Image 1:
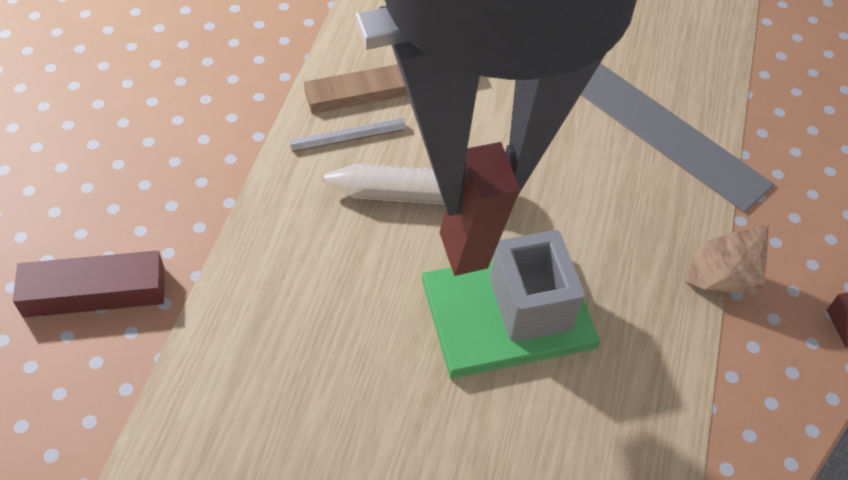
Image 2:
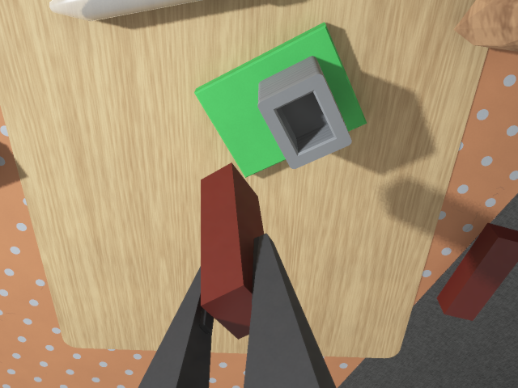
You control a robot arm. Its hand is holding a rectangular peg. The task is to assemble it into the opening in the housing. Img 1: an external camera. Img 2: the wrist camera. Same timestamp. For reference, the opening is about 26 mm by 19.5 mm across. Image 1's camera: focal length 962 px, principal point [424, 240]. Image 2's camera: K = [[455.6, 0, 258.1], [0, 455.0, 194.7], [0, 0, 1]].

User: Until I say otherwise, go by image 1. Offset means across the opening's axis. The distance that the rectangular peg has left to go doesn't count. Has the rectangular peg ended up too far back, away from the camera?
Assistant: No
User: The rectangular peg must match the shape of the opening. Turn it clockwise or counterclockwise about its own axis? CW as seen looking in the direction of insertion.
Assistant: clockwise
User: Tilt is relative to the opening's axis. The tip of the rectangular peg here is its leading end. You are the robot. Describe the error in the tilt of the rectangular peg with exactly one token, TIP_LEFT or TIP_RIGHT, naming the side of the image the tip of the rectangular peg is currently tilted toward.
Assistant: TIP_LEFT
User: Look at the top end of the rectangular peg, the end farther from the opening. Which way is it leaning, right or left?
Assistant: Right
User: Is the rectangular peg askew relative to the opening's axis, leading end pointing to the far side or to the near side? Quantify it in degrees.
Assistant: 6.4° to the far side
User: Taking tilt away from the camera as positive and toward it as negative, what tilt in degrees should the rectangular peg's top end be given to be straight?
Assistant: +6.4°
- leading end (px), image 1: [463, 250]
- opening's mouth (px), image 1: [539, 268]
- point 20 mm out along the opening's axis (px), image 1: [544, 244]
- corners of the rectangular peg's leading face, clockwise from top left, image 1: [439, 232], [472, 225], [488, 268], [454, 276]
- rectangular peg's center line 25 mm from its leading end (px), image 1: [472, 224]
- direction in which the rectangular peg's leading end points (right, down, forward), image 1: [-0.12, 0.45, 0.88]
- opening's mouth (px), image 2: [305, 124]
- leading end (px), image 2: [230, 188]
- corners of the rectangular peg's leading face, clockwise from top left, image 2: [200, 179], [231, 162], [258, 196], [228, 212]
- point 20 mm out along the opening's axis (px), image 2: [309, 141]
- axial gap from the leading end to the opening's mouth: 0.029 m
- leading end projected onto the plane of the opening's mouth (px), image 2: [233, 159]
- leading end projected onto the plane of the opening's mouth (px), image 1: [459, 284]
